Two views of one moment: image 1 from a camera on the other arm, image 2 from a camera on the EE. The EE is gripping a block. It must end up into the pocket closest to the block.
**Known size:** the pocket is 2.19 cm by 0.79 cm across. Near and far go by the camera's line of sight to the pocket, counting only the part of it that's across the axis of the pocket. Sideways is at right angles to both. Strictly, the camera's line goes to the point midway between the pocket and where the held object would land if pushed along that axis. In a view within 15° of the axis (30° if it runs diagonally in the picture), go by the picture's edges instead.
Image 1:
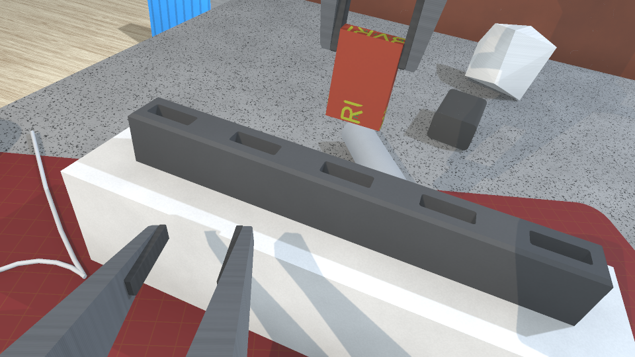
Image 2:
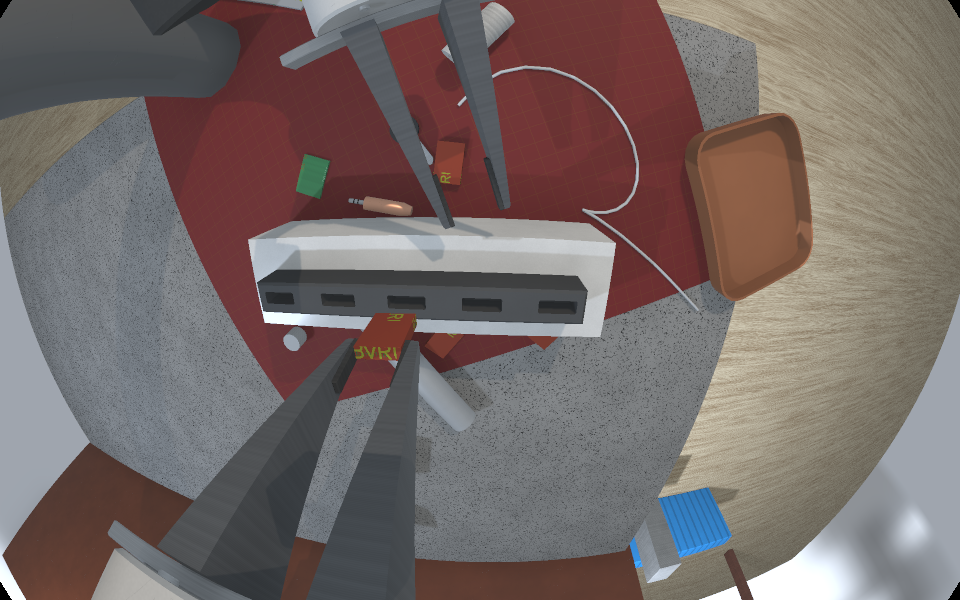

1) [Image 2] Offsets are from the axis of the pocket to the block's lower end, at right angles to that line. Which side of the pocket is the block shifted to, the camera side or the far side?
The camera side, 4 mm.

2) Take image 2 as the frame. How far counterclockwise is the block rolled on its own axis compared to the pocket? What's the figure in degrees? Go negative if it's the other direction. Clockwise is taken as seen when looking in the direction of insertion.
+1

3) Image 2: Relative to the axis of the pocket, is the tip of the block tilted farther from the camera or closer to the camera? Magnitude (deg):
0 deg
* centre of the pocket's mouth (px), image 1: (346, 174)
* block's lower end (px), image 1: (354, 119)
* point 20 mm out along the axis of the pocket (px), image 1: (356, 133)
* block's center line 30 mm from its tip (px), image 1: (372, 36)
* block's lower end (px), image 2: (396, 319)
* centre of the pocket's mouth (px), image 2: (406, 302)
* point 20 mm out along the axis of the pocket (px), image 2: (397, 318)
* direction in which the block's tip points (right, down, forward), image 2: [0.03, -0.40, 0.92]
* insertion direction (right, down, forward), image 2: [0.03, -0.40, 0.92]
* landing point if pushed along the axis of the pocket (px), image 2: (408, 296)
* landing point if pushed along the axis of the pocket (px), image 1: (340, 178)
